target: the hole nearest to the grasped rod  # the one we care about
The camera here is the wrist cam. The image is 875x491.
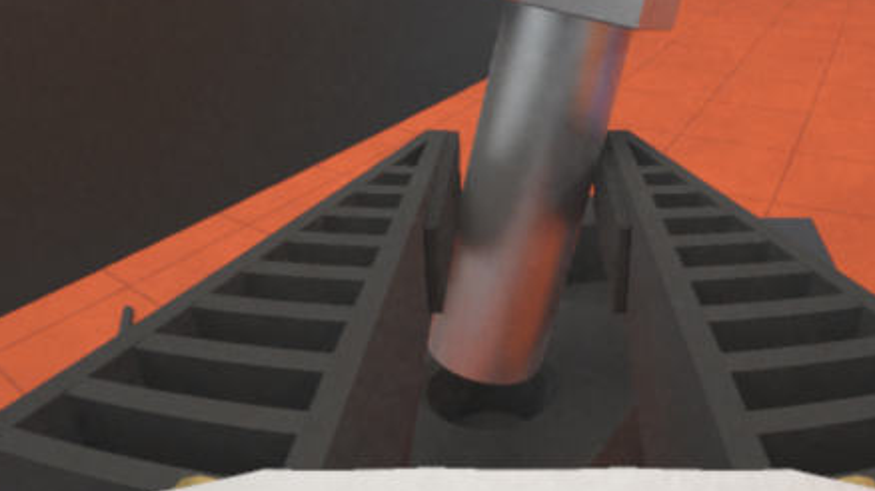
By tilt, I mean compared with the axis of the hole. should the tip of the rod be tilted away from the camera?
yes
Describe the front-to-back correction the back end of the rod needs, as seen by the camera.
Leaning toward the camera
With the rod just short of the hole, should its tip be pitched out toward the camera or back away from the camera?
Back away from the camera
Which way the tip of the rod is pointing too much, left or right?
It points too much to the left.
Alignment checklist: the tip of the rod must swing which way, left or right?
right
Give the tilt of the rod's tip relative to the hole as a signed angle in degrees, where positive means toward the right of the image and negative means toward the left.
-14°
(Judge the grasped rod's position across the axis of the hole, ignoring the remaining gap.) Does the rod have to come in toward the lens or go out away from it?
out
